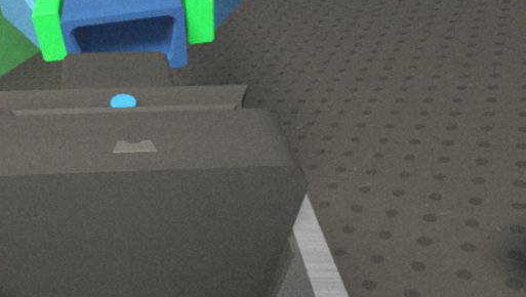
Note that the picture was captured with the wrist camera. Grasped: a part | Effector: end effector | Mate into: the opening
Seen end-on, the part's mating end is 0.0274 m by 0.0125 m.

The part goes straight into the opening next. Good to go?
Not yet. Tilt the part's rear end 3° left, pivoting on its tip. Roll it 8° counterclockwise, as seen from its rear end. Move the part 3.0 mm right. Then slide it straight in.
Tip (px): (115, 71)
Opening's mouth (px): (125, 44)
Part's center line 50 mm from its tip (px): (127, 213)
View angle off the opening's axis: 32°
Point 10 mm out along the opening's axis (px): (126, 64)
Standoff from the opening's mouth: 12.5 mm
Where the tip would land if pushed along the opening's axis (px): (115, 46)
